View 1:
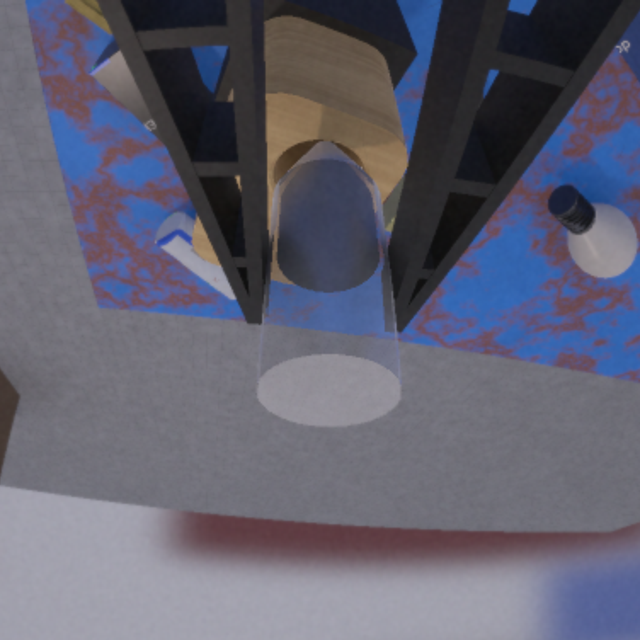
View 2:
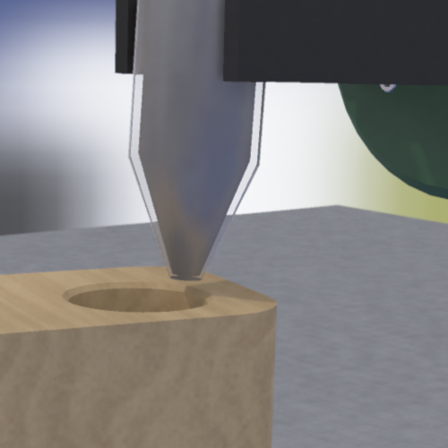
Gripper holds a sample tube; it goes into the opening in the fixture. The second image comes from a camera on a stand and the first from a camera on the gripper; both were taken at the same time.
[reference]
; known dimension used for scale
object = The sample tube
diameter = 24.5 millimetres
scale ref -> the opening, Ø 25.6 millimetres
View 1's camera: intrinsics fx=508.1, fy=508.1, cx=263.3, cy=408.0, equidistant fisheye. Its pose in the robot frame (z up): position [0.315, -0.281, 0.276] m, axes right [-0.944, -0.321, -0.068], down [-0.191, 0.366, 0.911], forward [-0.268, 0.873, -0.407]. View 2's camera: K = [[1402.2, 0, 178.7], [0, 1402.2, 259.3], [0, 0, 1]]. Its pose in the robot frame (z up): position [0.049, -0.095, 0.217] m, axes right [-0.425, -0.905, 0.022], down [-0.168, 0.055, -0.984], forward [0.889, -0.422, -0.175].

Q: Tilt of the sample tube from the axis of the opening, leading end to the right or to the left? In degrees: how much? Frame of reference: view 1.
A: 0 degrees

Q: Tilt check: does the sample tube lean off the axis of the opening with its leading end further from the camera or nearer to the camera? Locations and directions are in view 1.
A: Further

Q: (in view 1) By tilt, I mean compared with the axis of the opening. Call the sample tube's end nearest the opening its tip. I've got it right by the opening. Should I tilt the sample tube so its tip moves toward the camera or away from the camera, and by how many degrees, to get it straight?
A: Tip toward the camera, 3°

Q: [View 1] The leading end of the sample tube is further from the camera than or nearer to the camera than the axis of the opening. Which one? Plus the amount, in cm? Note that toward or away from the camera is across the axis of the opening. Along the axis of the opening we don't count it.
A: Nearer, 1.14 cm

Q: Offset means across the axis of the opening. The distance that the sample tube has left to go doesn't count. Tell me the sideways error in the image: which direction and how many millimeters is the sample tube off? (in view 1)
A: Right, 1.6 mm

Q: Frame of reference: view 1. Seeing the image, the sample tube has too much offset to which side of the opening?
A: The right
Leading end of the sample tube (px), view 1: (325, 150)
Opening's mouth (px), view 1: (319, 178)
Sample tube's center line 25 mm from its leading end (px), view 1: (327, 211)
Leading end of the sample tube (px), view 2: (185, 278)
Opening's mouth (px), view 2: (138, 296)
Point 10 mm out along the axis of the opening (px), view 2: (139, 242)
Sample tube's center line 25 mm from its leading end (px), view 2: (195, 144)
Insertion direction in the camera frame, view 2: [-0.02, 0.98, 0.18]
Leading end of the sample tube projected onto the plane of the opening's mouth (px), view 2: (185, 289)
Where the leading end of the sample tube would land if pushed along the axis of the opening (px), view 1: (324, 146)

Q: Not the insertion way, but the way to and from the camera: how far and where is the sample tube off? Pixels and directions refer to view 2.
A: 7.6 mm too far from the camera
